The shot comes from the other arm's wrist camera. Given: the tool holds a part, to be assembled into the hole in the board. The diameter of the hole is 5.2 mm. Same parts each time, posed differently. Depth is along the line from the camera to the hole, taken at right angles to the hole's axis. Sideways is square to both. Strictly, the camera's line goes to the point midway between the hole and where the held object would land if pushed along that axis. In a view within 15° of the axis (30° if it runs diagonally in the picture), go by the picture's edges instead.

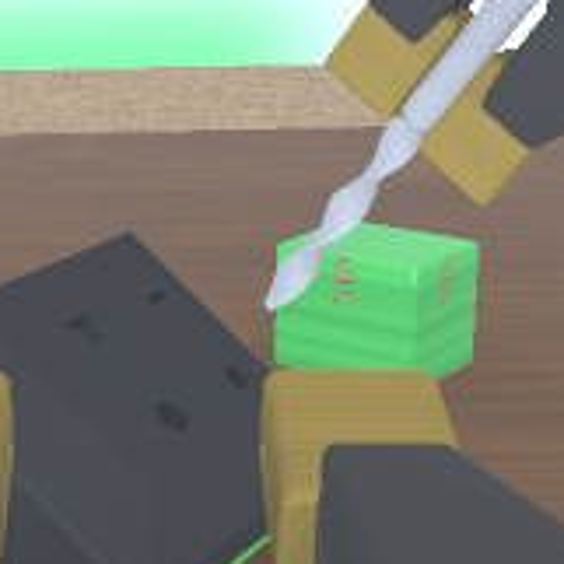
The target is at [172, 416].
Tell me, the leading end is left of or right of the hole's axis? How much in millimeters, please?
1 mm right

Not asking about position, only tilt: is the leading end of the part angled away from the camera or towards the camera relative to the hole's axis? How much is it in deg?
0°

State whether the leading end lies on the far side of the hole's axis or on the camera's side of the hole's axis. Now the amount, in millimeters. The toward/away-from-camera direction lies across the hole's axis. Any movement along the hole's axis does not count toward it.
4 mm to the far side

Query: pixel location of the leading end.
[272, 301]

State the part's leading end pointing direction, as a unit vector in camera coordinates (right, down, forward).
[-0.49, 0.64, 0.59]

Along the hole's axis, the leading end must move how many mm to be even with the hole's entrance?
21 mm

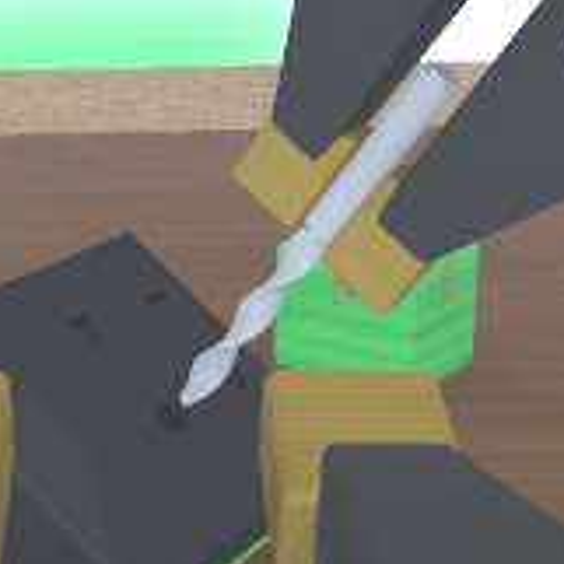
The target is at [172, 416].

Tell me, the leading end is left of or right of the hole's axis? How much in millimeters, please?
0 mm

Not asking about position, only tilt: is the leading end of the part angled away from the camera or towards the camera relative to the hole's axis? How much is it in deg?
0°

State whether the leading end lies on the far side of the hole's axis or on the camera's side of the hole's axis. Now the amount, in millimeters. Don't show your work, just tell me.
0 mm

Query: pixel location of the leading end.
[188, 396]

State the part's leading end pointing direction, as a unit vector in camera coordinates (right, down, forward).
[-0.49, 0.64, 0.59]

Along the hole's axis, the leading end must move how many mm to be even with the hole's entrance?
4 mm

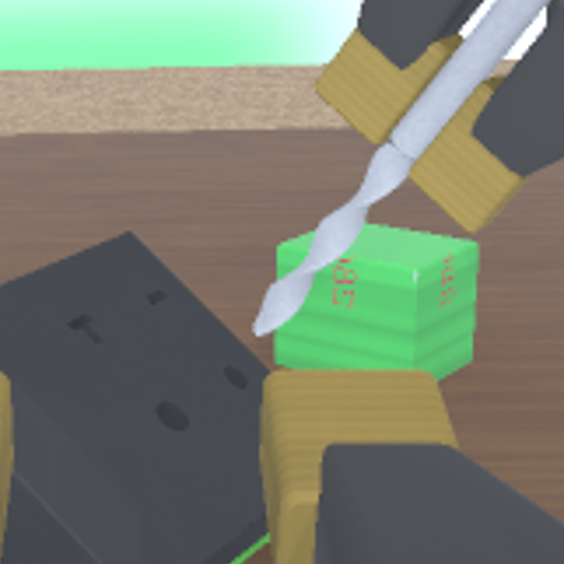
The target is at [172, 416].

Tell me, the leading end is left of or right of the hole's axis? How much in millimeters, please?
2 mm right

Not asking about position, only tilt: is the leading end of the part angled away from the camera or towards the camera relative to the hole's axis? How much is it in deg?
0°

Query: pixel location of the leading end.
[261, 326]

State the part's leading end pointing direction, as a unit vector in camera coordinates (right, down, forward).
[-0.49, 0.64, 0.59]

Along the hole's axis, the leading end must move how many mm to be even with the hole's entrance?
20 mm

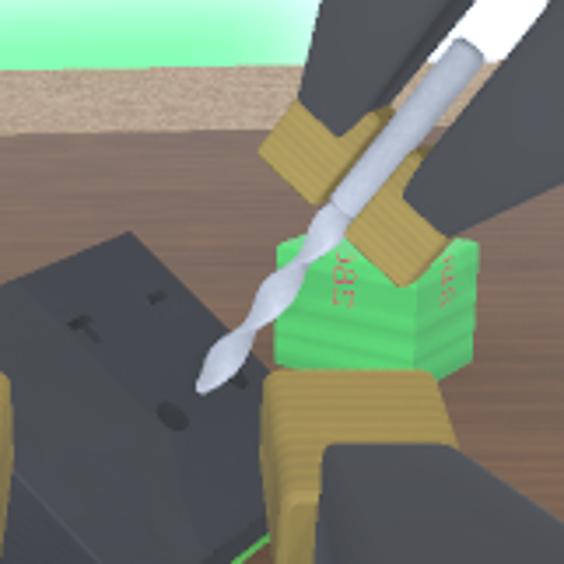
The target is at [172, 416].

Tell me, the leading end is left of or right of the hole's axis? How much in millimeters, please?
1 mm right

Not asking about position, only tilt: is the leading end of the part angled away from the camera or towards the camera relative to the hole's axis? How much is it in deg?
11° towards

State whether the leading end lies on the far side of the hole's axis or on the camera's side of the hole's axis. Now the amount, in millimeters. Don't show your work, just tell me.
3 mm to the far side

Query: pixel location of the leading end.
[202, 386]

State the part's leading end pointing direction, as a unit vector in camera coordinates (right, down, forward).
[-0.55, 0.71, 0.43]

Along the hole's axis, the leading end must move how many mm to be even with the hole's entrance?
5 mm

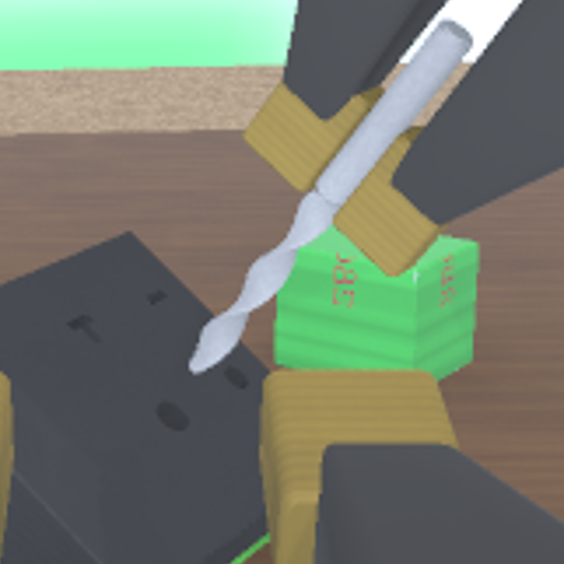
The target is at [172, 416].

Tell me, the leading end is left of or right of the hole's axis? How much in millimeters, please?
2 mm left

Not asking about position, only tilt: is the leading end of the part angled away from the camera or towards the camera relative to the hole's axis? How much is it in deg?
0°

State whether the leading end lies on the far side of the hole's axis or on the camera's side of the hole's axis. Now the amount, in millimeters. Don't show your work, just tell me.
1 mm to the far side

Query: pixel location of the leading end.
[197, 364]

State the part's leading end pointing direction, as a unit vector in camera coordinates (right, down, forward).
[-0.49, 0.64, 0.59]

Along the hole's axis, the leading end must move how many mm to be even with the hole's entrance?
9 mm

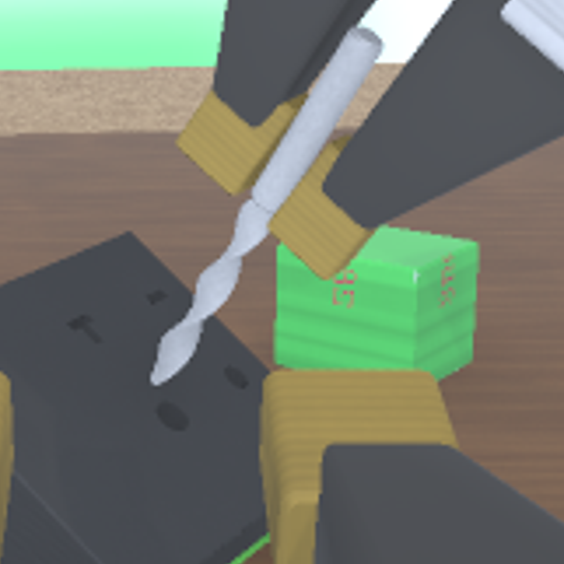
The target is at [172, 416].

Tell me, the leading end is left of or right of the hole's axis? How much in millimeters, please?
5 mm left

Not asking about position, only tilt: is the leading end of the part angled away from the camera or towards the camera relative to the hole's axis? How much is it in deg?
0°

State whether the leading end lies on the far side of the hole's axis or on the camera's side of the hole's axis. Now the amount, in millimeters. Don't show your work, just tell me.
5 mm to the far side

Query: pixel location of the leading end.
[158, 376]

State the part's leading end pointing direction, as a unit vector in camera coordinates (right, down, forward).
[-0.42, 0.69, 0.59]

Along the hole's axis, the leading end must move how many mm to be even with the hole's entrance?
1 mm

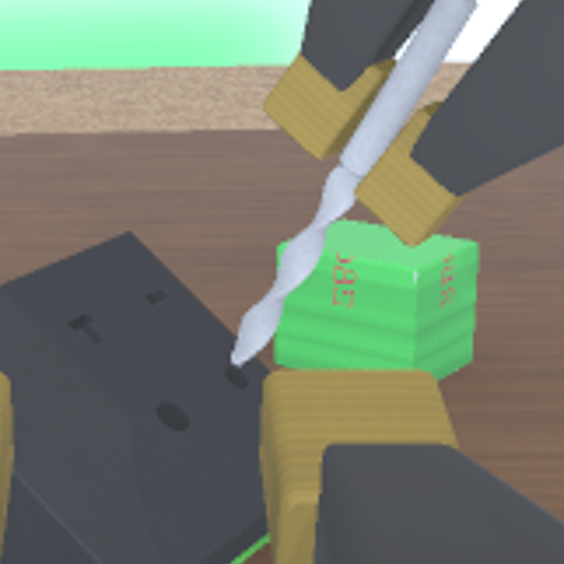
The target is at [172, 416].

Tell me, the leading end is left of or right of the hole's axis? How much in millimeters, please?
2 mm right

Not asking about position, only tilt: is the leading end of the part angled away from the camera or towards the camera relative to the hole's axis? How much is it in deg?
5° towards

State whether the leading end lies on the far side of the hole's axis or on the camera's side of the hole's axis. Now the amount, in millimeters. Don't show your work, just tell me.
8 mm to the far side

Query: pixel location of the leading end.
[238, 357]

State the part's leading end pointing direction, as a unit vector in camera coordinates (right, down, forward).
[-0.43, 0.74, 0.51]

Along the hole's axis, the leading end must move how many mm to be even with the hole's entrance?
9 mm

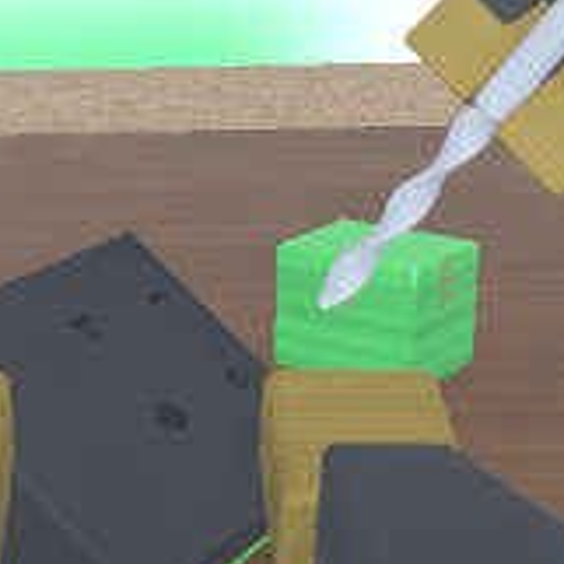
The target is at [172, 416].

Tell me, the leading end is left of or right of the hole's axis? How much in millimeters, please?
6 mm right

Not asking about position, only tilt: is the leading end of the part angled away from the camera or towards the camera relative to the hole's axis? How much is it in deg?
5° towards

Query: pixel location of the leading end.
[325, 301]

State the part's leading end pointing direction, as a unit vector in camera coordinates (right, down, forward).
[-0.54, 0.67, 0.52]

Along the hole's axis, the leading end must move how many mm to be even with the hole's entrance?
28 mm
